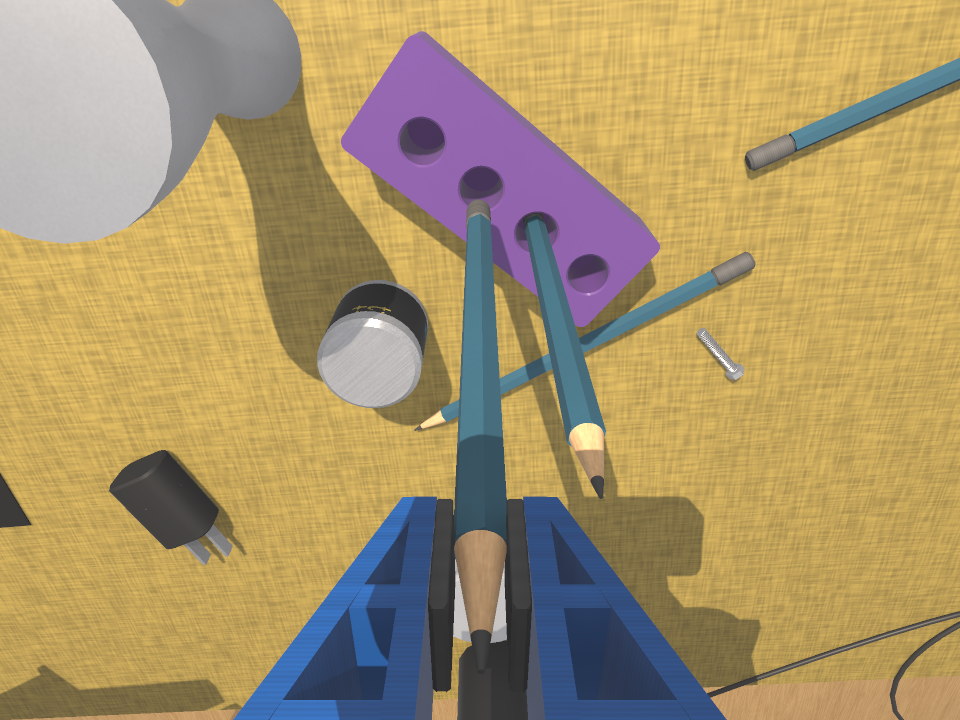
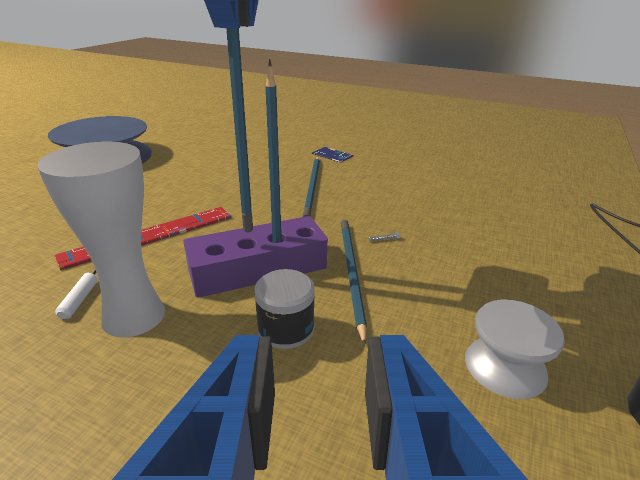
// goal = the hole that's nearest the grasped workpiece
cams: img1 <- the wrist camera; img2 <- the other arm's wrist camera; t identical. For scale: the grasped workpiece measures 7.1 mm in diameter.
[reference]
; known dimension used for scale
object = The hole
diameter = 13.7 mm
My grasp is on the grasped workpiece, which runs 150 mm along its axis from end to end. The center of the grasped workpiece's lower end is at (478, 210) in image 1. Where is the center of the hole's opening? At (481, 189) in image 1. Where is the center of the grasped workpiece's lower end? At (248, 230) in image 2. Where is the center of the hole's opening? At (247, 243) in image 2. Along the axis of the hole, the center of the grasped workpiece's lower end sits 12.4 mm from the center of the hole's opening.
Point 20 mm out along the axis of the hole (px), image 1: (481, 208)
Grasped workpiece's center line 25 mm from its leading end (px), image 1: (478, 237)
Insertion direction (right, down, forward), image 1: [0.00, -0.49, 0.87]
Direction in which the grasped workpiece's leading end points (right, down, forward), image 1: [0.00, -0.49, 0.87]
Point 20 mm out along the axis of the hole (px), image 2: (245, 219)
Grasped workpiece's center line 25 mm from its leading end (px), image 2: (245, 199)
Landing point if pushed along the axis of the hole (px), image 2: (249, 245)
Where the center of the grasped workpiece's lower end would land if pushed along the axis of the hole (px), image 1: (478, 199)
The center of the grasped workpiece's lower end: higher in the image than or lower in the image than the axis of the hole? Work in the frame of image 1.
Lower
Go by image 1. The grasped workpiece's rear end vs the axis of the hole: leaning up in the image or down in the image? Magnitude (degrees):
0 deg
